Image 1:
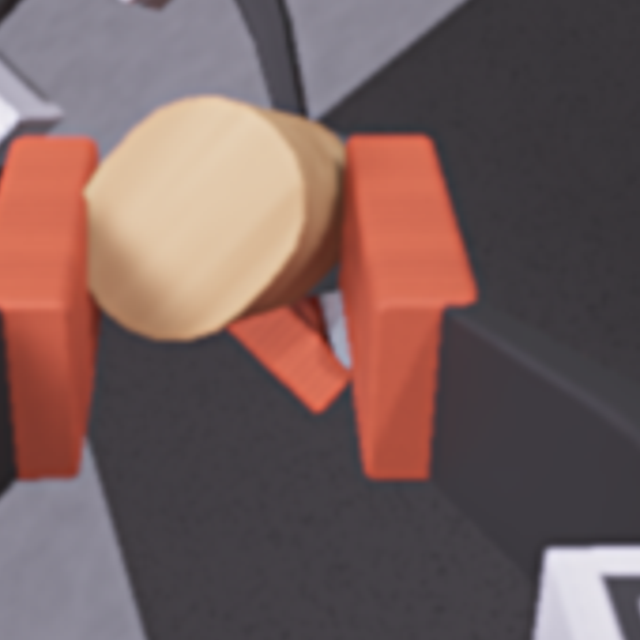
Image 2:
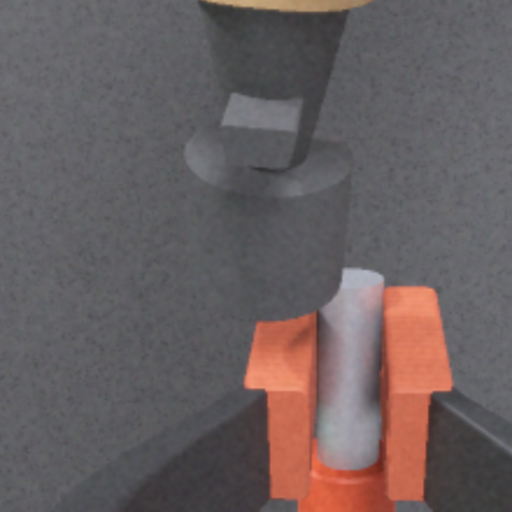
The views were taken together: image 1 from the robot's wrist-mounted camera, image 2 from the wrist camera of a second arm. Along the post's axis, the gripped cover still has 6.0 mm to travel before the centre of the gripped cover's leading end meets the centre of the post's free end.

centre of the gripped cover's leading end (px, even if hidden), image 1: (341, 210)
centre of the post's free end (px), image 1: (369, 339)
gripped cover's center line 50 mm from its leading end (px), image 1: (248, 215)
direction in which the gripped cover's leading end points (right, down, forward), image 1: [0.29, 0.06, 0.96]
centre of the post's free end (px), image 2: (350, 278)
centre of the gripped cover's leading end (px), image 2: (266, 274)
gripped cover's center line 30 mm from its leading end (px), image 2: (272, 78)
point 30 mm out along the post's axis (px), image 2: (352, 94)
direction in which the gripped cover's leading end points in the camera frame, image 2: [-0.08, 0.81, 0.58]
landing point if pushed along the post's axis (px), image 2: (266, 313)
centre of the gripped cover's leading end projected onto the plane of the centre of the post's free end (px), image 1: (338, 203)
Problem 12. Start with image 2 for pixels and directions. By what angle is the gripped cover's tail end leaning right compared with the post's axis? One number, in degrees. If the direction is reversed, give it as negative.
3
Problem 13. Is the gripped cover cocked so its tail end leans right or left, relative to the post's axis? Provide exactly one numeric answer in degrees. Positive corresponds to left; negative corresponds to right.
-3
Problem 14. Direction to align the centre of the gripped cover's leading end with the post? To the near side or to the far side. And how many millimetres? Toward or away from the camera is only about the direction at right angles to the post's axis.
far side, 17.2 mm
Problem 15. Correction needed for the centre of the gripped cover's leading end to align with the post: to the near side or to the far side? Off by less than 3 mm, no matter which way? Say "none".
far side
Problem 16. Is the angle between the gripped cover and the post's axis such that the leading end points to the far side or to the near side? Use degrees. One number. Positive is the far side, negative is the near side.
20
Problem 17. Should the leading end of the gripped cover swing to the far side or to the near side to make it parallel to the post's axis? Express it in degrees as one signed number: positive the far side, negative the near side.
-20
